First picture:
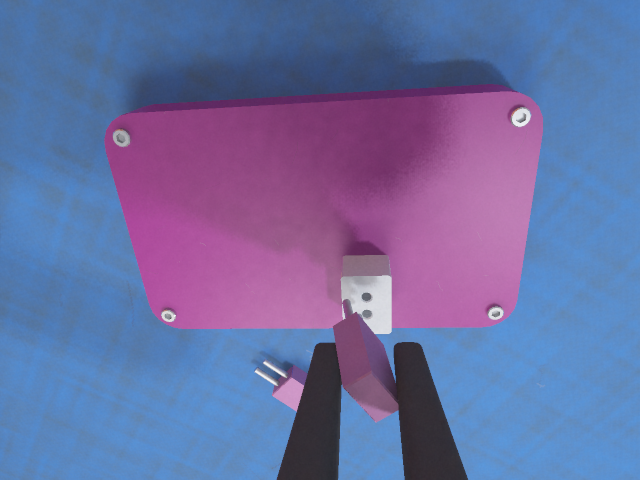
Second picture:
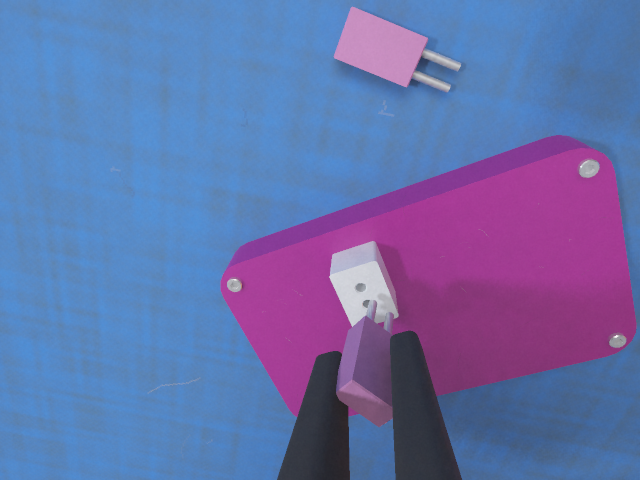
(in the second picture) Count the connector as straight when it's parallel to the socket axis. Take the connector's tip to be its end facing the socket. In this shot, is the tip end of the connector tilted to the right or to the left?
It's tilted to the right.
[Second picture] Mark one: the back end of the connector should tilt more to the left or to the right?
right
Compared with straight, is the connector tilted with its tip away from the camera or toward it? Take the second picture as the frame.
It's tilted with its tip toward the camera.
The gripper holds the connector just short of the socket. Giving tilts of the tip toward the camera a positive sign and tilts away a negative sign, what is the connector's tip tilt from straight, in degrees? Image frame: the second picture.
+3°
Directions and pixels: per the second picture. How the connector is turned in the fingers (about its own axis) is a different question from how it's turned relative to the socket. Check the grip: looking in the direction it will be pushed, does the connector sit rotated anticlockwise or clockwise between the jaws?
It sits rotated anticlockwise between the jaws.
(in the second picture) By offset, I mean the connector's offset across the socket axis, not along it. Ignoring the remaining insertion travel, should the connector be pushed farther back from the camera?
No.
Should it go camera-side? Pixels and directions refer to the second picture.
Yes.
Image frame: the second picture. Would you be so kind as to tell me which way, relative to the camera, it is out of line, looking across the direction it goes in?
Away from the camera
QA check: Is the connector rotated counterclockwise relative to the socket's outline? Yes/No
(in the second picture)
Yes
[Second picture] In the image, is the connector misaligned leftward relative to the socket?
No
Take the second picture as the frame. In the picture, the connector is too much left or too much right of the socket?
Too much right
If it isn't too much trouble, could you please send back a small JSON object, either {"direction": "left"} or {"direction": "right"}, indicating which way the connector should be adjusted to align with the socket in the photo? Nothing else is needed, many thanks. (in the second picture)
{"direction": "left"}
